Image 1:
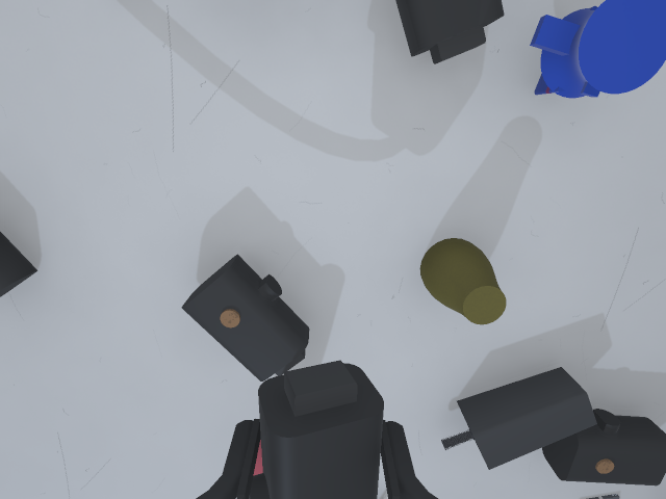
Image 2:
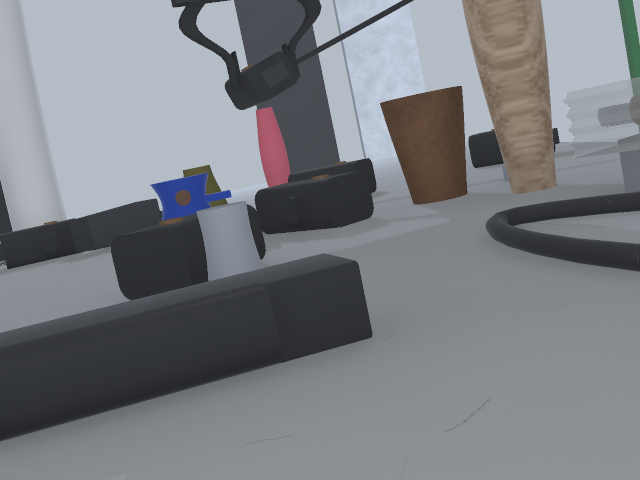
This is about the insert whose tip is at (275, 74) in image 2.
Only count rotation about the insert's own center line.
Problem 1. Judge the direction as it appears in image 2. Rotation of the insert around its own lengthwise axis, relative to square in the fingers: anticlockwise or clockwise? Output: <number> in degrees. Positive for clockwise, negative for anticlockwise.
-19.6

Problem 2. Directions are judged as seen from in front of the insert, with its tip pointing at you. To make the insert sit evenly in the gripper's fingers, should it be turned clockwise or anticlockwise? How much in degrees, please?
clockwise, 19.6 degrees

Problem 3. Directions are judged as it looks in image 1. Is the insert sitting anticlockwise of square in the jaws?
yes

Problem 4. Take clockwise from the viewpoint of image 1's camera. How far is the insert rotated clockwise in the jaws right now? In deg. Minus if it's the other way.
-19.6

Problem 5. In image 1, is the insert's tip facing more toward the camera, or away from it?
toward
